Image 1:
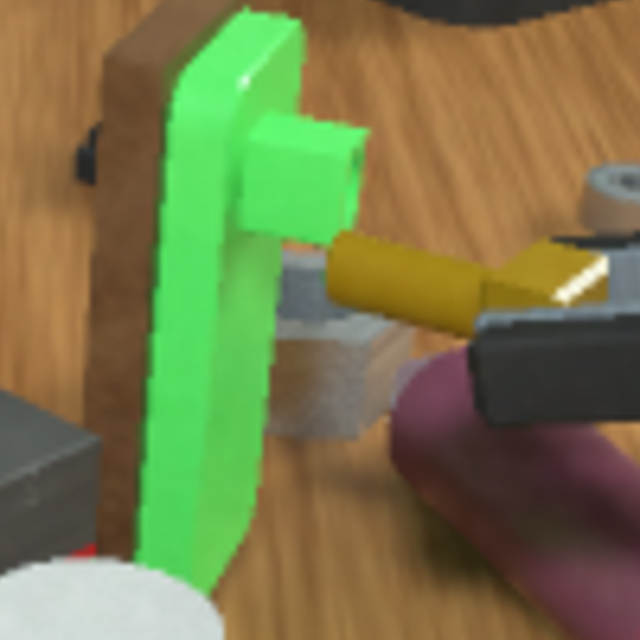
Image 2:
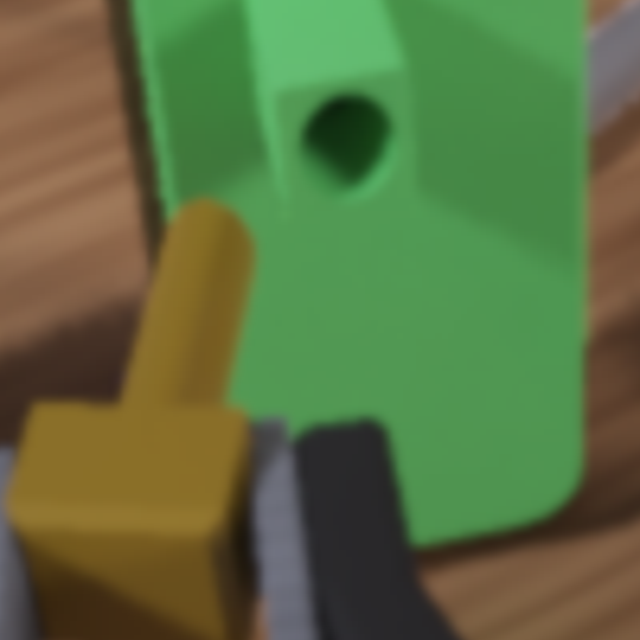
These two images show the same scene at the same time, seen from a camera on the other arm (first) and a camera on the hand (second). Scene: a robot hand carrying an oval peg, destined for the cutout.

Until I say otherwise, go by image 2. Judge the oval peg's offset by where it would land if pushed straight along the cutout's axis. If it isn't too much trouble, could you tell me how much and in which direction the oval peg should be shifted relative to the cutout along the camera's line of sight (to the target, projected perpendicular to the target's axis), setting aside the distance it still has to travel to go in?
4.7 mm toward the camera
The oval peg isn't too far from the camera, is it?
Yes, it is.
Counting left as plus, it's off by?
10.5 mm
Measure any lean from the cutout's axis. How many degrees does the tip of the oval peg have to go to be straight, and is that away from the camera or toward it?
6.1°, toward the camera
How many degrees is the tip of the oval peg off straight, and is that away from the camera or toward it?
6.1°, away from the camera
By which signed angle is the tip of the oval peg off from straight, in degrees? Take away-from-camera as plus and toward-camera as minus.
+6.1°
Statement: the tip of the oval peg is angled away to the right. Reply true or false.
true
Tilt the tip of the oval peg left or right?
Left
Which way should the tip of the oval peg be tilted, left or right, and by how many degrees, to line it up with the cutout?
Left, 16.3 degrees
